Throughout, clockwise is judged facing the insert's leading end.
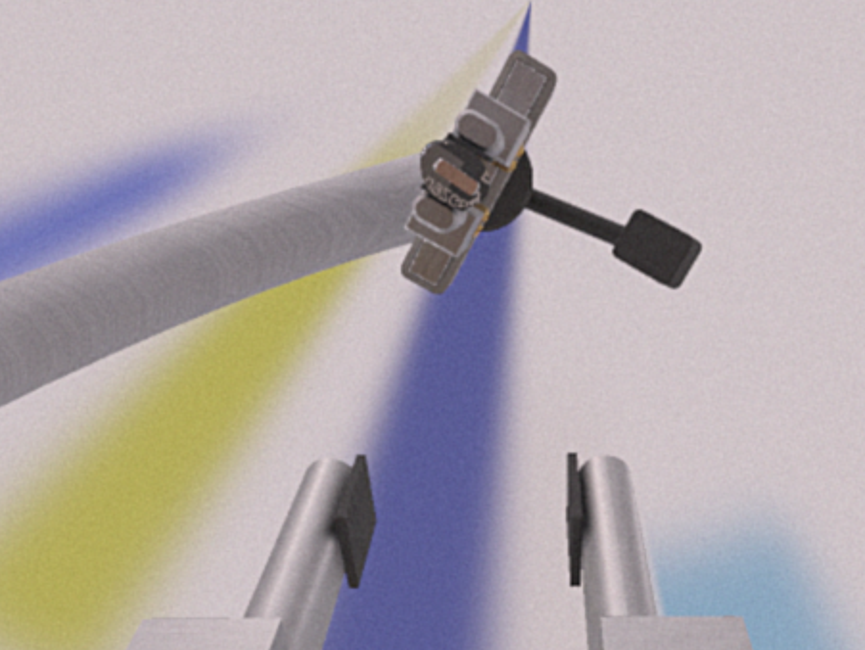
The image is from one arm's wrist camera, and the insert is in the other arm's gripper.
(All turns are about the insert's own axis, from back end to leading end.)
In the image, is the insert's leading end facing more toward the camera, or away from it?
Toward
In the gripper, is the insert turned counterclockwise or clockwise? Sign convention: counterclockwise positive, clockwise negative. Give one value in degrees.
-4
